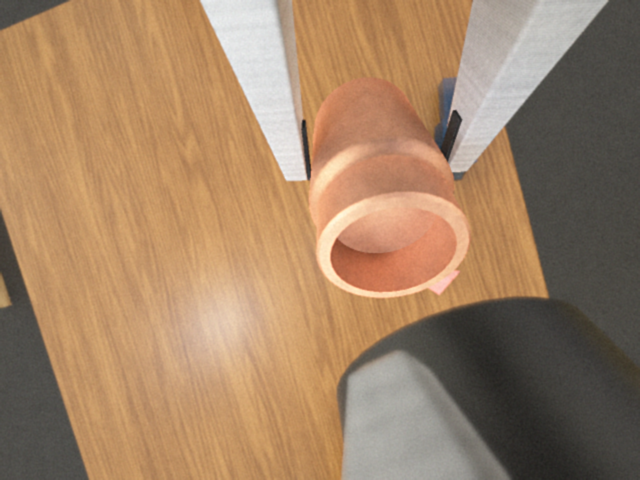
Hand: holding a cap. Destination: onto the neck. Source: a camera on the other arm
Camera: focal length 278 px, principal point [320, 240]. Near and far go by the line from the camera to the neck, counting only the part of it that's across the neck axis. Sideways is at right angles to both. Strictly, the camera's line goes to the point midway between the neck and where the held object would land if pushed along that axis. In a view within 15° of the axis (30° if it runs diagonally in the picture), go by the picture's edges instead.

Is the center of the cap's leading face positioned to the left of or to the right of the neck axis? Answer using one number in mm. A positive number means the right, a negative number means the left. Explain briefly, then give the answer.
Leading end at [454, 373], neck at [391, 256]
Gap along the axis ≈ 22.0 mm
Pushed straight on, it lands at [417, 255]
Its miss has a component of 25.0 px to the right
Scale that way ≈ 5.33 px/mm
Offset = 25.0 / 5.33 = 4.7 mm
Answer: 4.7
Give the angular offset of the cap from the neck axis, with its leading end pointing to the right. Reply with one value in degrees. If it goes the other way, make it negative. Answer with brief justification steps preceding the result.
Leading end at [454, 373]
10 mm back along its center line: [499, 464]
If it were straight, that would be at [484, 466]
The difference has a component of 15.2 px to the right
At about 9.86 px/mm, that's 15.2 / 9.86 = 1.5 mm
Its tail end leans asin(1.5 / 10) = 9° that way, so its leading end points to the left
Answer: -9
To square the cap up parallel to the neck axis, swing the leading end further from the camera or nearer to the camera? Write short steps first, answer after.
Leading end at [454, 373]
10 mm back along its center line: [499, 464]
If it were straight, that would be at [484, 466]
The difference has a component of 0.5 px nearer to the camera
At about 1.33 px/mm, that's 0.5 / 1.33 = 0.4 mm
Its tail end leans asin(0.4 / 10) = 2° that way, so its leading end points further from the camera
Answer: nearer
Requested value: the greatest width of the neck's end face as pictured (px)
150
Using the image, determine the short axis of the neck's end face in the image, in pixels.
98
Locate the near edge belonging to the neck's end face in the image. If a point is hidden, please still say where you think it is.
[374, 201]
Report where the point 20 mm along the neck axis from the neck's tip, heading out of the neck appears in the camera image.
[415, 359]
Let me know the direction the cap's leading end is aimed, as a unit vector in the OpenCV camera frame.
[-0.12, -0.63, 0.77]
